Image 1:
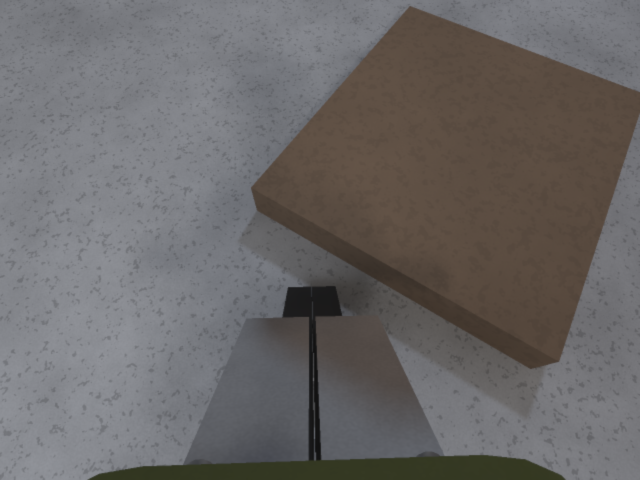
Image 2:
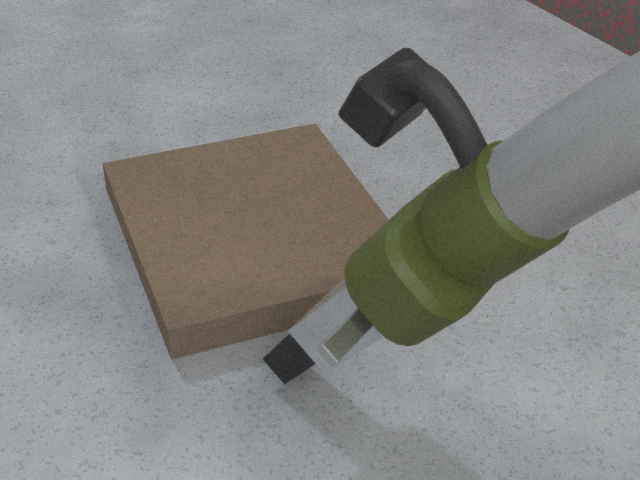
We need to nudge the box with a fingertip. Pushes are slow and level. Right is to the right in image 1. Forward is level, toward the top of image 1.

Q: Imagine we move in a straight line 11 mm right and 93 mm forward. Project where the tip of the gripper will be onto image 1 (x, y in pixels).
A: (332, 152)

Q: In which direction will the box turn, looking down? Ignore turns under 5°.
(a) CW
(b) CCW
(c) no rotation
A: a
